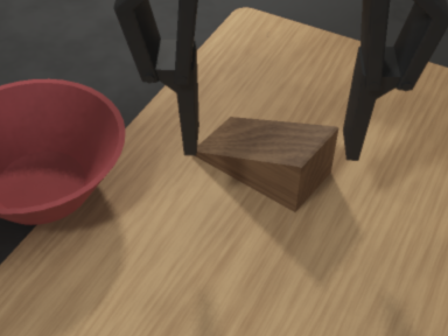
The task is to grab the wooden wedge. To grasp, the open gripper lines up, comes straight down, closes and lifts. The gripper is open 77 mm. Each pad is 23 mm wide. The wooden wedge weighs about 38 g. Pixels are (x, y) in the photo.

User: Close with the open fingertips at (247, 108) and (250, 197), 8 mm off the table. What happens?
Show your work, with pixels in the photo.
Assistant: Way in: clear.
The fingers overlap it by 22 mm from their tips.
They meet a corner or a slope.
That's too steep for friction to hold.
Answer: It slips out of the fingers as they lift.
